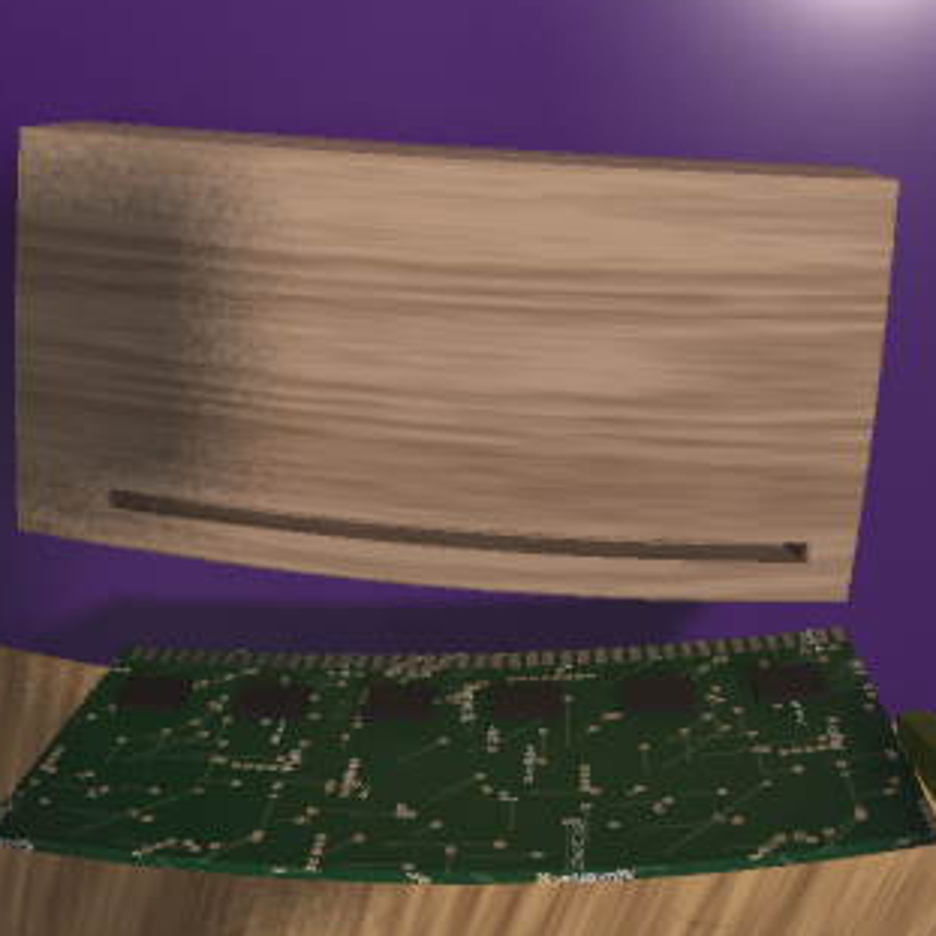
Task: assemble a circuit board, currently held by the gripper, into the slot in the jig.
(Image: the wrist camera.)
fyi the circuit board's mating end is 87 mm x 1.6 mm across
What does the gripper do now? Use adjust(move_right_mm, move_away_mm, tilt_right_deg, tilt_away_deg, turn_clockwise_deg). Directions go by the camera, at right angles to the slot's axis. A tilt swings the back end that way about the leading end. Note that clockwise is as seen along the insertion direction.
adjust(-5.2, -11.6, 1, 0, 7)
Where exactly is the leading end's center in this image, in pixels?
[477, 658]
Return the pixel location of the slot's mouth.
[452, 540]
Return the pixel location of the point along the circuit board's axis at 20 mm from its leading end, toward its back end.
[464, 744]
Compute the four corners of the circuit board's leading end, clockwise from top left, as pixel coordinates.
[143, 645], [825, 627], [825, 639], [145, 656]
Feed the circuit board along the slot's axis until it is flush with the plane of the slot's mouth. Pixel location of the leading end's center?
[481, 627]
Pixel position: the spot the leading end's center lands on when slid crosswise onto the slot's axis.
[446, 567]
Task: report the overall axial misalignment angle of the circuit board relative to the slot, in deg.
1
